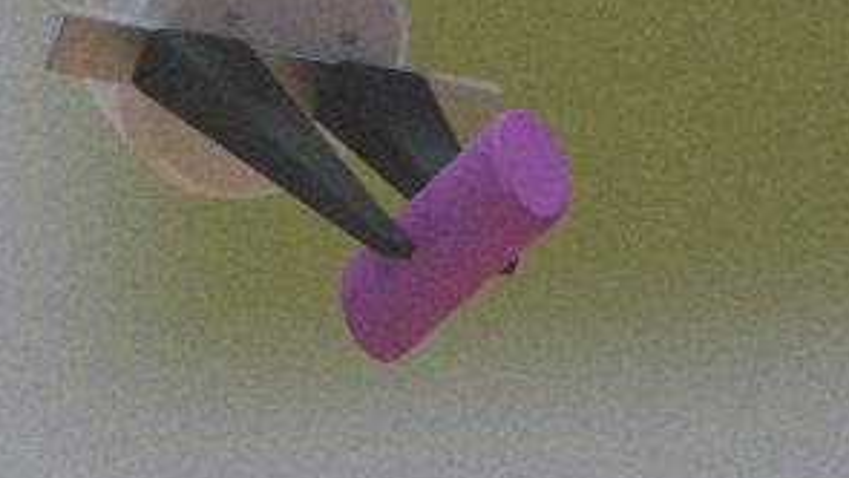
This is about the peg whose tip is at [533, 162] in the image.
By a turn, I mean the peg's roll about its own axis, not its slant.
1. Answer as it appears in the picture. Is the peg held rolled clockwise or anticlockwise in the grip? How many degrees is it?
clockwise, 16°

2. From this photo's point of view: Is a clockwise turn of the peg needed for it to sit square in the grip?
no

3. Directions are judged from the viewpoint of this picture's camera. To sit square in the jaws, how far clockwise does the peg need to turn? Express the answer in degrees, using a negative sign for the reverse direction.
-16

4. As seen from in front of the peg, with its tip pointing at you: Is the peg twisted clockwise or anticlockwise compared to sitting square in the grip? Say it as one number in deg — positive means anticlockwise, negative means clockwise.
-16
